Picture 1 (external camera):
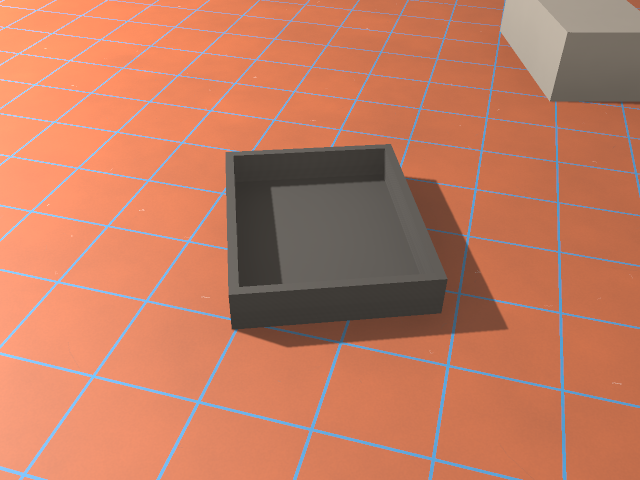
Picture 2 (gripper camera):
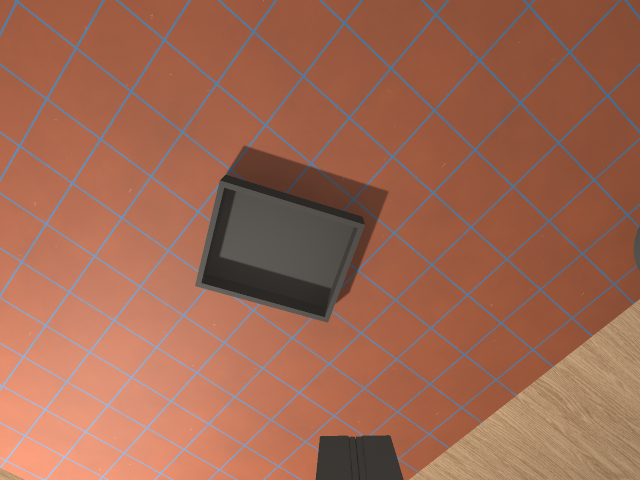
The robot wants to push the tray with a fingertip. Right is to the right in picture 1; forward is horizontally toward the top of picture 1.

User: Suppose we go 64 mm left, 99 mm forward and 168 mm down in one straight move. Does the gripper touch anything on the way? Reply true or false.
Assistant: false
